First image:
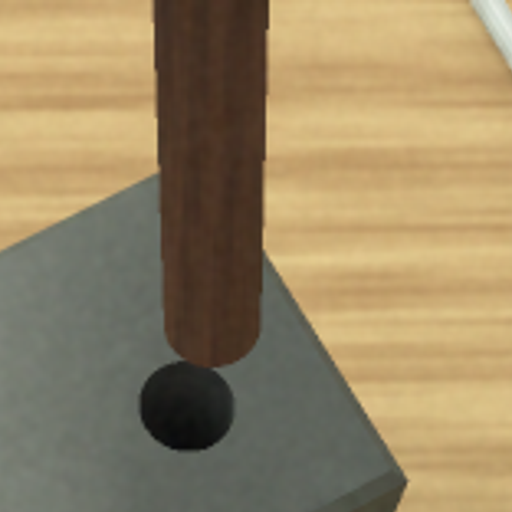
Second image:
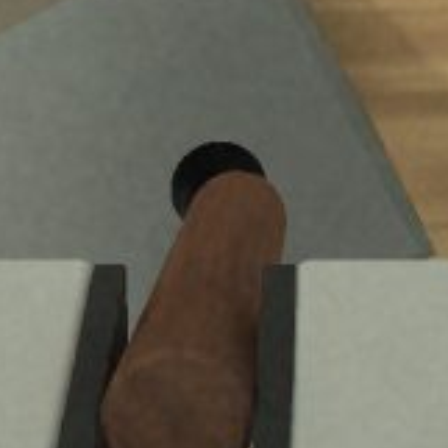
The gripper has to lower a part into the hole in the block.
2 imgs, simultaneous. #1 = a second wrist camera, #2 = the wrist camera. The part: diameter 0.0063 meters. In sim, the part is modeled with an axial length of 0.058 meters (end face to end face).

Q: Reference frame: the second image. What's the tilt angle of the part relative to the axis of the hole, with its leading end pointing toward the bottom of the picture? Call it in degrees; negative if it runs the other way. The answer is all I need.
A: 7
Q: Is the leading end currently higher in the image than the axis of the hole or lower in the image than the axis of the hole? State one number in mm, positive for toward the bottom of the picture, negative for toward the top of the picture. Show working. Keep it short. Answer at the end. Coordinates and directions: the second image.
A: Leading end at (237, 219), hole at (219, 189)
Gap along the axis ≈ 10.9 mm
Pushed straight in, it lands at (229, 178)
Its miss has a component of 10.2 px toward the top of the picture
Scale that way ≈ 14.43 px/mm
Offset = 10.2 / 14.43 = 0.7 mm
Final answer: -0.7
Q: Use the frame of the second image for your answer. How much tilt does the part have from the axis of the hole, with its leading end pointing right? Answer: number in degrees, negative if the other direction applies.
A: 5
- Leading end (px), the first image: (212, 327)
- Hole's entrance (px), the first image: (187, 406)
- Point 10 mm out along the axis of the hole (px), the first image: (200, 343)
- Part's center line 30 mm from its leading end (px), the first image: (211, 36)
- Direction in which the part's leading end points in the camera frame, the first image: [0.01, 0.32, 0.95]
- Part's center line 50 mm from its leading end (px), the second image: (187, 386)
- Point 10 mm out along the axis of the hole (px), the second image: (226, 227)
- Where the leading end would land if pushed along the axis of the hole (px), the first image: (196, 396)
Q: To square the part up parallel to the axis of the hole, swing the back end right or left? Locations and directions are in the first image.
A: Right
